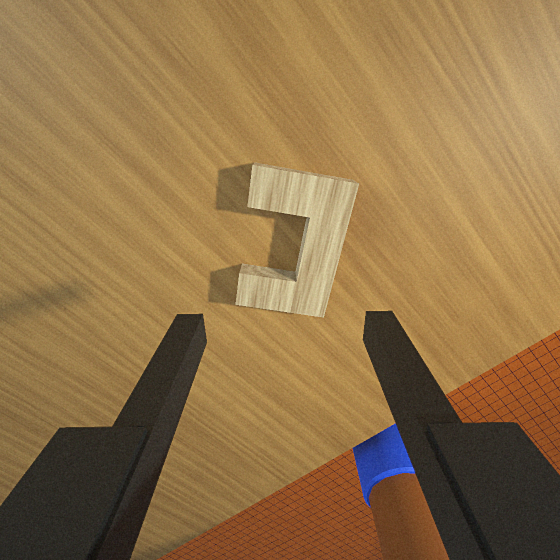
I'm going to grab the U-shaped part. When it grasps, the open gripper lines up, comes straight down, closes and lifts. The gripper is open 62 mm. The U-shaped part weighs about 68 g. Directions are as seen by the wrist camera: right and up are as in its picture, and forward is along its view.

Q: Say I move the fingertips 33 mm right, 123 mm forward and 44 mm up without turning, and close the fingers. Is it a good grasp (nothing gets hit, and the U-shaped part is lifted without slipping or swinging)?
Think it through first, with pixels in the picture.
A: Open fingertips: [285, 247] and [364, 246]
Their height above the table: 7 mm
Way in: clear.
The fingers overlap it by 13 mm from their tips.
Width at the pads: 30 mm
Once gripped, the pads press on it about 10° from head-on.
Weight: about 68 g
Center of mass: [298, 246], 18 mm horizontally from the middle of where it's gripped
The pads can hold that.
Answer: Yes

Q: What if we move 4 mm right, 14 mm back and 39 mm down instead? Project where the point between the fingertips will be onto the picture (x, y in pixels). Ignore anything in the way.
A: [295, 444]

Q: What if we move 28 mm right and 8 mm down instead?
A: [355, 346]
